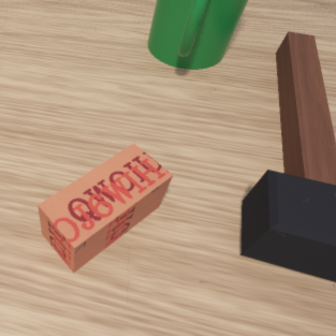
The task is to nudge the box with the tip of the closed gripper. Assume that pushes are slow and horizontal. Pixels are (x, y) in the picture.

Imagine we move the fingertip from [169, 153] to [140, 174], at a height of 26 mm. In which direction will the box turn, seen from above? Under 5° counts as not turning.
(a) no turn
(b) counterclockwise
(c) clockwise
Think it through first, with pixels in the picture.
In the picture, it goes mostly left.
The center of mass is at [104, 206]. Projected to the push's height, it's at [105, 198].
The push's line passes through the center of mass.
Pushing left, through the center of mass, slides it with almost no turn.
Answer: a
